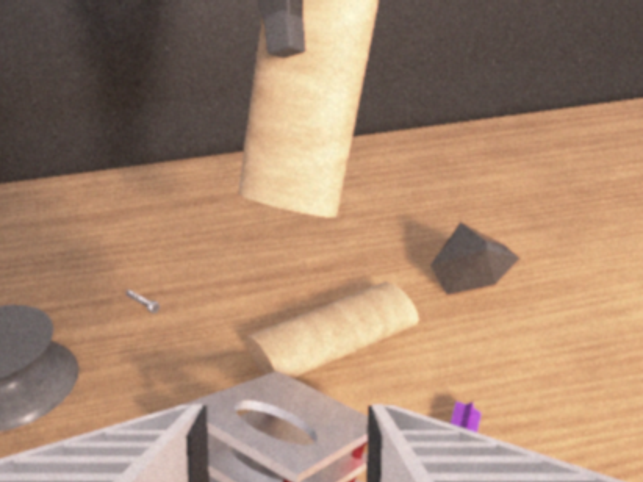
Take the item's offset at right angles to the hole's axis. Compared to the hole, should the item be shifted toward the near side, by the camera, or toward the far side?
Toward the far side, 10 mm.
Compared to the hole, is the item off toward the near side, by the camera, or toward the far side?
Toward the near side, 10 mm.
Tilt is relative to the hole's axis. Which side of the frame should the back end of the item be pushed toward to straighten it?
Right
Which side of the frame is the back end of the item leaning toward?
Left
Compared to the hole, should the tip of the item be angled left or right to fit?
Left.
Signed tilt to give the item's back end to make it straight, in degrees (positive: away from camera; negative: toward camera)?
-2°
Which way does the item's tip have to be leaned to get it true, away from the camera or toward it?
Away
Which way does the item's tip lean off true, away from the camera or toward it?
Toward
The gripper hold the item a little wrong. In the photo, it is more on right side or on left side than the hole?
Left side
